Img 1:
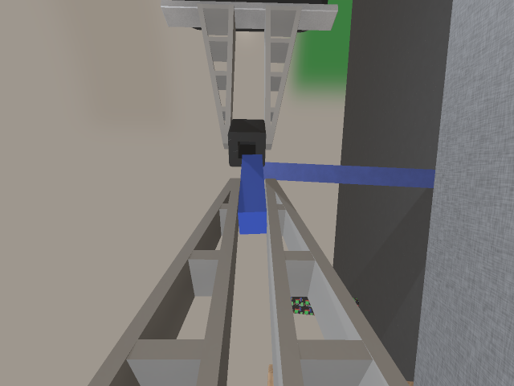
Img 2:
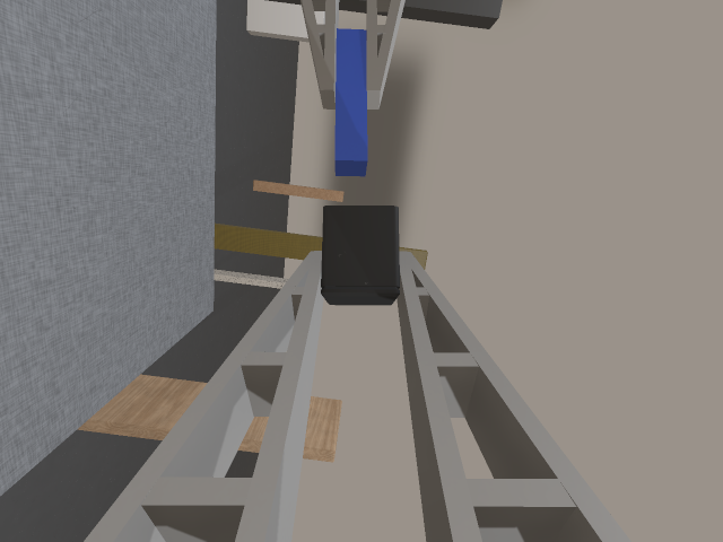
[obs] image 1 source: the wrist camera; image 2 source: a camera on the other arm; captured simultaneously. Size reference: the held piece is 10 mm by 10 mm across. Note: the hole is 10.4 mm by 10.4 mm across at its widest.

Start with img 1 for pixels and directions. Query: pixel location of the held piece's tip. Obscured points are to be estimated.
[252, 163]
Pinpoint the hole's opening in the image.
[247, 150]
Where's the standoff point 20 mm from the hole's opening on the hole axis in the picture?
[246, 165]
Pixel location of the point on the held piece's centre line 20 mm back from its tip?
[252, 183]
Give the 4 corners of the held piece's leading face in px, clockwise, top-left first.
[242, 154], [261, 154], [262, 171], [243, 172]
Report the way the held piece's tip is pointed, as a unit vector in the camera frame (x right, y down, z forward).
[-0.02, -0.54, 0.84]
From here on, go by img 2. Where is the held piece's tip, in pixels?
[350, 168]
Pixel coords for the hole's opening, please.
[360, 219]
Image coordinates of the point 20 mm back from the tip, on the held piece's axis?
[350, 113]
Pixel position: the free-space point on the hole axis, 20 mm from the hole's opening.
[361, 160]
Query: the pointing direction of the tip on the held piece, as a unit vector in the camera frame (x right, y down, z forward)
[0.00, 0.98, -0.21]
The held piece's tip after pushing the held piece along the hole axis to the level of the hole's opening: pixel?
[350, 219]
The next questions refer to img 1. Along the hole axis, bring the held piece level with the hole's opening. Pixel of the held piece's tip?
[252, 150]
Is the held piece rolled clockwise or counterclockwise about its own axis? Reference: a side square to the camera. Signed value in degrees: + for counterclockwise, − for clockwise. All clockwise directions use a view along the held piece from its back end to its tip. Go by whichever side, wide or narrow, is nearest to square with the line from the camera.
2.1
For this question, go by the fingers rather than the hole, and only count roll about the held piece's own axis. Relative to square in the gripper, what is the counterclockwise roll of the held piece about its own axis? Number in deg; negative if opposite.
2.9
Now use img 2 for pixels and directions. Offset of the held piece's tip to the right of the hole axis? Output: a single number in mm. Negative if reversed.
-3.3
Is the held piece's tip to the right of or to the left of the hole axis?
Left
